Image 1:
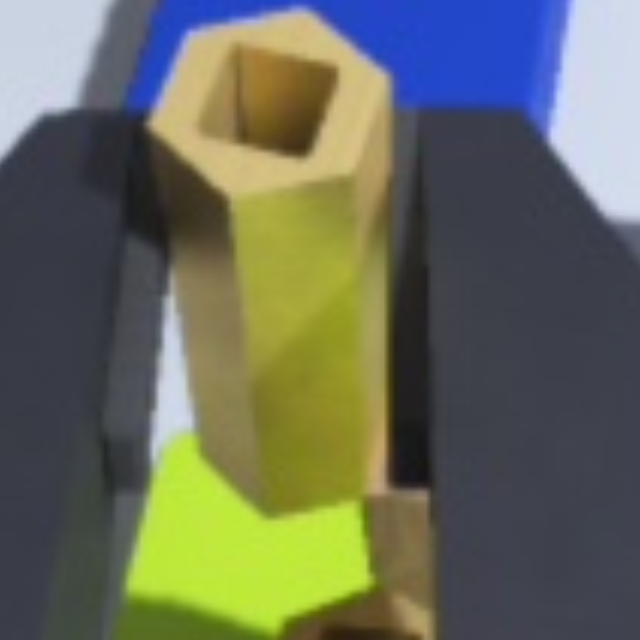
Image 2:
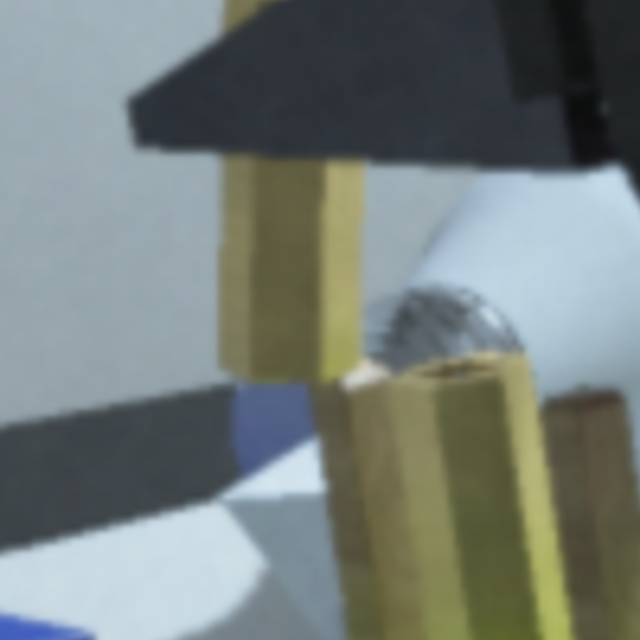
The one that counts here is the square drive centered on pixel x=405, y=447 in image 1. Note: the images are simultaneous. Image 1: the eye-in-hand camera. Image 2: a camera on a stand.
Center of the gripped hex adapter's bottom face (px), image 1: [295, 436]
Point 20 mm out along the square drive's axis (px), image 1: [377, 253]
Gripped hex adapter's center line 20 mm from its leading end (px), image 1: [283, 280]
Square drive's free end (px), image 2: [347, 367]
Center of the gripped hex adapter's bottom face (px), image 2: [289, 370]
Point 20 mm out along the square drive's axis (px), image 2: [316, 170]
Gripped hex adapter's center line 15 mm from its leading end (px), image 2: [291, 220]
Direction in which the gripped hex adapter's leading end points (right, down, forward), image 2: [-0.05, 0.98, 0.18]
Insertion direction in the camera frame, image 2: [0.12, 0.98, 0.15]
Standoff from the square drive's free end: 0.0016 m
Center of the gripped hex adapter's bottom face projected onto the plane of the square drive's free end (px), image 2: [291, 385]
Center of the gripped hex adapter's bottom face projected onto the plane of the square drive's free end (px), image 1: [298, 450]
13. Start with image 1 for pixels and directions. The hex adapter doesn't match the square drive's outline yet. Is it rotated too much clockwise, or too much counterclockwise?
It's rotated too much clockwise.
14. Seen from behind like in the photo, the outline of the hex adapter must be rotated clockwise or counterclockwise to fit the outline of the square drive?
counterclockwise
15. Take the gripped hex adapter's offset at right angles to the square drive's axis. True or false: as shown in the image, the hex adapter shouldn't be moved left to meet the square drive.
True
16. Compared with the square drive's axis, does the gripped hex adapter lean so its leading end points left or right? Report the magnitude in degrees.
3.4° left
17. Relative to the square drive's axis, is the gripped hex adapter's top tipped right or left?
Right
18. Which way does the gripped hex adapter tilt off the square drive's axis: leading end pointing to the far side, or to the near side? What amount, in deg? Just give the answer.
9.6° to the far side
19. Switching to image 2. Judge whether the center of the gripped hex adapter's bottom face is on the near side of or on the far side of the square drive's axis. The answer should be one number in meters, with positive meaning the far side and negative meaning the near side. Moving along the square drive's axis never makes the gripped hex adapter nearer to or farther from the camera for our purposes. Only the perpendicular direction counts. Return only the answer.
-0.0048
